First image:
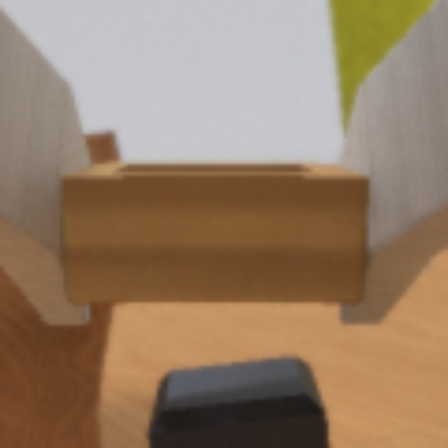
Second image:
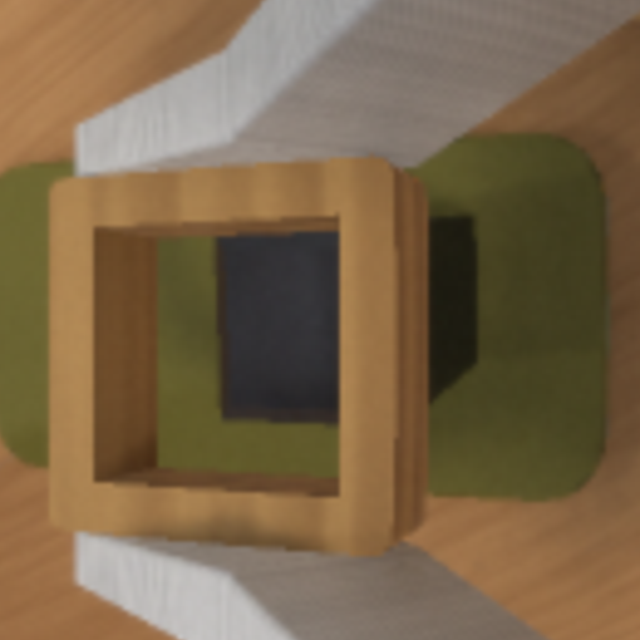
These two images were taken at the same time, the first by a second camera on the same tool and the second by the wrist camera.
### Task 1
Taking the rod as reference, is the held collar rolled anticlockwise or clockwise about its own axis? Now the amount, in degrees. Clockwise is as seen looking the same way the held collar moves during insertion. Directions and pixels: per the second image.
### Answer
1 degree anticlockwise

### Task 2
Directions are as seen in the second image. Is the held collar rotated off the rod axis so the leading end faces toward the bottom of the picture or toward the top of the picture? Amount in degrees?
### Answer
7 degrees down

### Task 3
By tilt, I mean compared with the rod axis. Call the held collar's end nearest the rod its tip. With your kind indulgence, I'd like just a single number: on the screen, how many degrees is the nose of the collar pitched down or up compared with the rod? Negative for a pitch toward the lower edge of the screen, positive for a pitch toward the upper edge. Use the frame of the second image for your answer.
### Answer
-7°

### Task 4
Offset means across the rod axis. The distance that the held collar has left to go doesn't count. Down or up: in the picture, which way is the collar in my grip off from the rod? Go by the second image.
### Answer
down

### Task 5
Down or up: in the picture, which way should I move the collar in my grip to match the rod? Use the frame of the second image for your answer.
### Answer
up

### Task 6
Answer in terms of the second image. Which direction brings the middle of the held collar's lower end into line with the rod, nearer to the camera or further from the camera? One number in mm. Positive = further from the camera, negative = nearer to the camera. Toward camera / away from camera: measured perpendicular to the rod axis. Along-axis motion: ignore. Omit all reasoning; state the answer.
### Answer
0.5

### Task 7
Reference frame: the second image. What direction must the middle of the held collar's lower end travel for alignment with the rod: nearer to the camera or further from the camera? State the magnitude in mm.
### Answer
0.5 mm further
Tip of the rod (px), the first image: [233, 381]
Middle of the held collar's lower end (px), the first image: [214, 276]
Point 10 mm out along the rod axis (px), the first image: [224, 303]
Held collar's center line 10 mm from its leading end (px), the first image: [214, 194]
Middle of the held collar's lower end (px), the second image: [265, 353]
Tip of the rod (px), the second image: [301, 329]
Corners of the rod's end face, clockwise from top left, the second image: [224, 250], [376, 246], [380, 411], [230, 406]
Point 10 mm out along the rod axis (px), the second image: [269, 341]
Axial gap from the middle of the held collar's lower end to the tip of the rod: 13.6 mm
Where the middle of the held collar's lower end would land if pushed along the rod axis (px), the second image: [309, 336]
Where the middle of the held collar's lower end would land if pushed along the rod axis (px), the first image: [227, 383]
